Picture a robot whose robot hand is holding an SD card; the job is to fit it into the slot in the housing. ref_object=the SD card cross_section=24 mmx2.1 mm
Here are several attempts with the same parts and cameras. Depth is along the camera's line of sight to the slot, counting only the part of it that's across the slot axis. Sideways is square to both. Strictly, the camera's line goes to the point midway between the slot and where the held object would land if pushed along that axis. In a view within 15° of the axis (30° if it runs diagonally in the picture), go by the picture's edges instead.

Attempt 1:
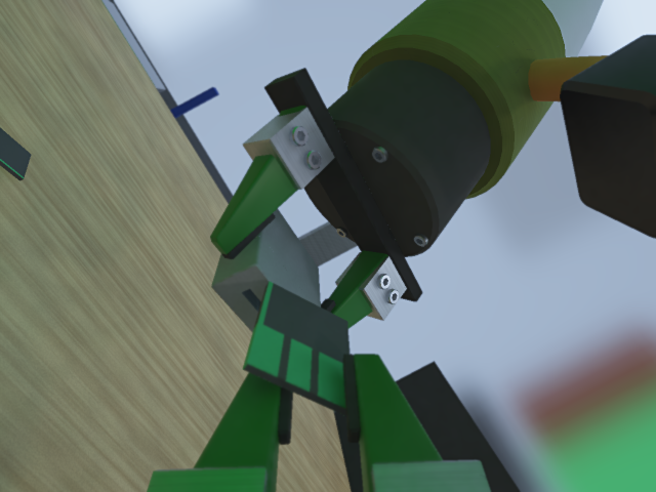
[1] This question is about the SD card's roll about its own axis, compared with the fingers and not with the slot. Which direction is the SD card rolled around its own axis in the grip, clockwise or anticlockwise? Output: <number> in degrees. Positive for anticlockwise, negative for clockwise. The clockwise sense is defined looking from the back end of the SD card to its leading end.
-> -31.3
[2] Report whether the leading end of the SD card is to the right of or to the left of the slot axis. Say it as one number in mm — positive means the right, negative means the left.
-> 10
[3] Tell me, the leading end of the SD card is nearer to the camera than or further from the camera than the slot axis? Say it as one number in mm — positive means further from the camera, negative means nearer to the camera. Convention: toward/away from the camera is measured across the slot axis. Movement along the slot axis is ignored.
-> -8
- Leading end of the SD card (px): [307, 304]

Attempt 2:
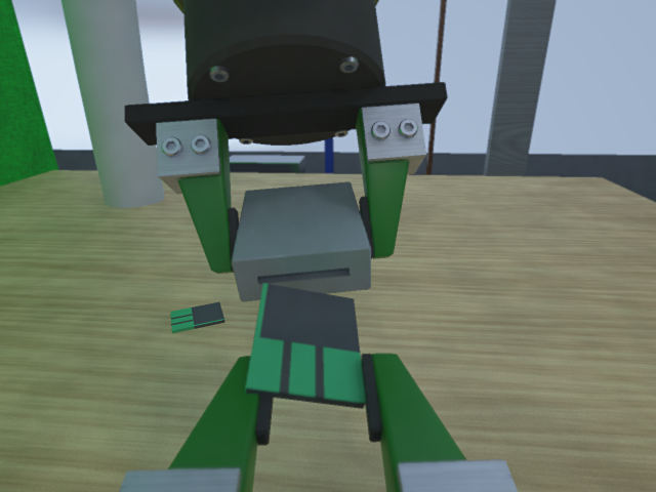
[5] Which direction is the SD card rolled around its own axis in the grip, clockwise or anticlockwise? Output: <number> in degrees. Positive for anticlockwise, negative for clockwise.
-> -13.7
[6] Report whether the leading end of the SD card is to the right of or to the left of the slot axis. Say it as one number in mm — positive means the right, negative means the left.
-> 1
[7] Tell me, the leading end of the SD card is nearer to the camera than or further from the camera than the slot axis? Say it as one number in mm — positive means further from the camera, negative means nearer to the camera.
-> 2
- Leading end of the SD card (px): [308, 293]

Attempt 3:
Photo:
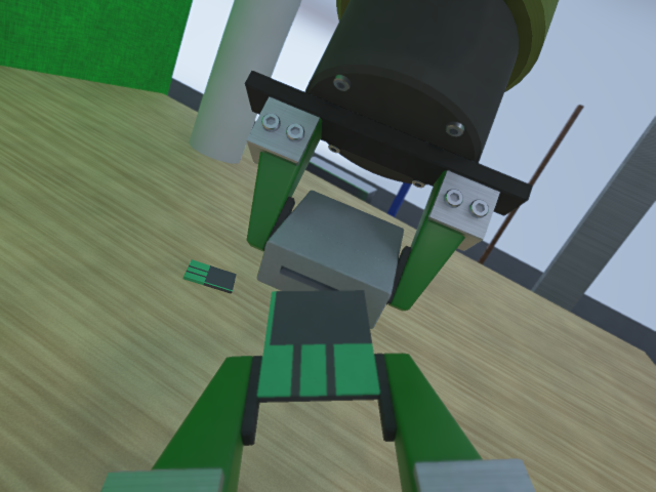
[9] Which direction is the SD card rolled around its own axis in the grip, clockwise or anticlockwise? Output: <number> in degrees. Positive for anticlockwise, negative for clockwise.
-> 0.0
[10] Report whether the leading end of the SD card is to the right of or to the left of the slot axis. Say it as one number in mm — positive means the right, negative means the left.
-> 0
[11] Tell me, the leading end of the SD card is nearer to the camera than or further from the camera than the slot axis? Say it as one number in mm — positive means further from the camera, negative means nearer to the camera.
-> -2
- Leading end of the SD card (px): [318, 293]

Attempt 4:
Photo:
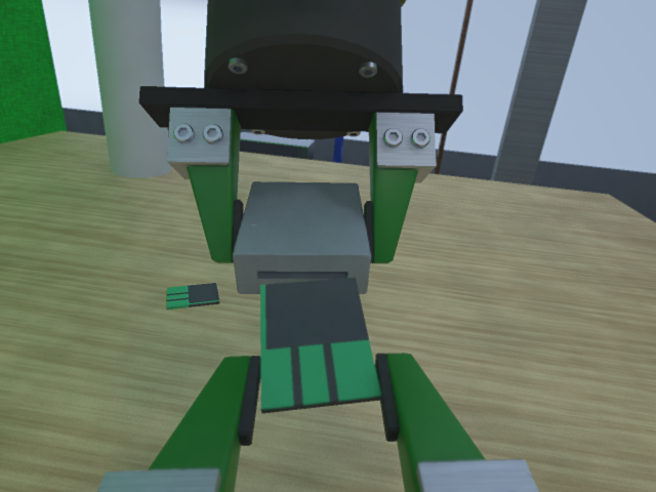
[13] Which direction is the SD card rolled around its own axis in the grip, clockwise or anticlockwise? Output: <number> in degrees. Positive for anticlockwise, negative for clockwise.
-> -0.4
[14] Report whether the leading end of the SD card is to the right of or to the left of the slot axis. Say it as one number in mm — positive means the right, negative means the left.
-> 2
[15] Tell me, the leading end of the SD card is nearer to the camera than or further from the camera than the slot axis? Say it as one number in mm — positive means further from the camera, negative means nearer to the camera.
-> -3
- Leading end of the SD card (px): [308, 283]
